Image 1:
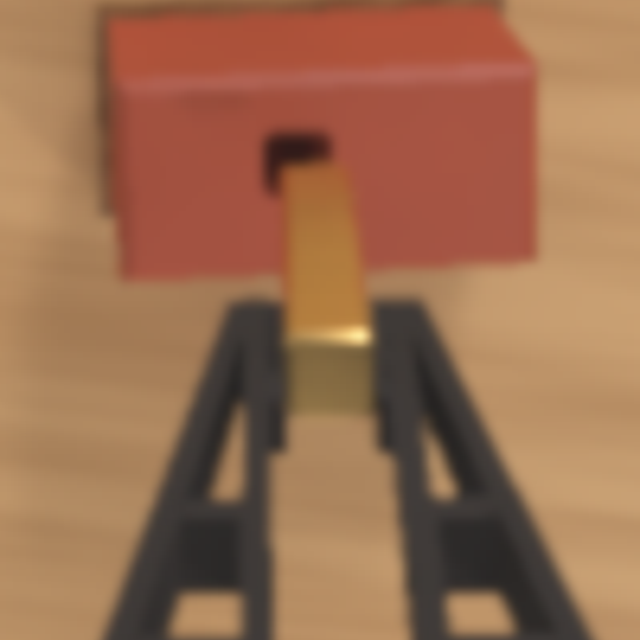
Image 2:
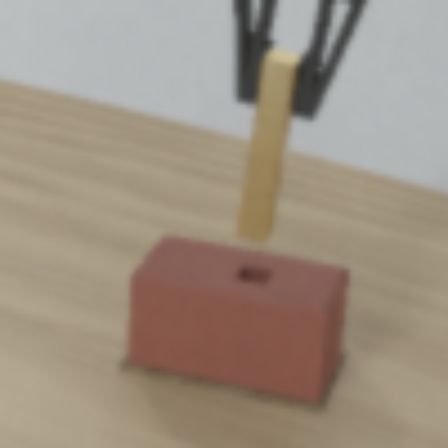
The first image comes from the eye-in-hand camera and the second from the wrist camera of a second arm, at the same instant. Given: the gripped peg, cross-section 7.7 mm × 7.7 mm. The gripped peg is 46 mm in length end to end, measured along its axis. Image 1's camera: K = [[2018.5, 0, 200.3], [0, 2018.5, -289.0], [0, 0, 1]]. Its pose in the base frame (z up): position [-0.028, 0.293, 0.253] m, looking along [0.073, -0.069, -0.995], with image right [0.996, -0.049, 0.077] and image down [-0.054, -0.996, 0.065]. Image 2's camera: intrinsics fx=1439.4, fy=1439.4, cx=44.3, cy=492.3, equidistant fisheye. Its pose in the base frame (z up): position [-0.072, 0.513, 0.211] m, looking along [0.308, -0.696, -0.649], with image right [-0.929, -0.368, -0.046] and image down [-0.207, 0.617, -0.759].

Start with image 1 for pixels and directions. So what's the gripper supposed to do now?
Tilt the gripped peg's rear end 5 degrees right and 4 degrees away from the camera, pivoting on its tip. Shift the gripped peg 1 mm left. Then push it straight in.
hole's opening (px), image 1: (297, 164)
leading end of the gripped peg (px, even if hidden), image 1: (316, 197)
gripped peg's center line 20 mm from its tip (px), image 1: (321, 265)
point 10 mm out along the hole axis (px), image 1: (309, 197)
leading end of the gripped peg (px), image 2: (254, 233)
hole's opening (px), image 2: (254, 274)
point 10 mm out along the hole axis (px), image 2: (256, 237)
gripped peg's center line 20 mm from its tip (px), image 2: (266, 160)
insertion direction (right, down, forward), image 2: [0.02, 0.80, 0.60]
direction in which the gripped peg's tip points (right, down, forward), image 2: [-0.06, 0.75, 0.66]
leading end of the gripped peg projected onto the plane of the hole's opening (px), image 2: (251, 274)
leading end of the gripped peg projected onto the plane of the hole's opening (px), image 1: (303, 161)

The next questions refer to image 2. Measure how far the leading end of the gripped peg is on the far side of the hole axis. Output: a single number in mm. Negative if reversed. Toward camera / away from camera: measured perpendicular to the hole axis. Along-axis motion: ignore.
0
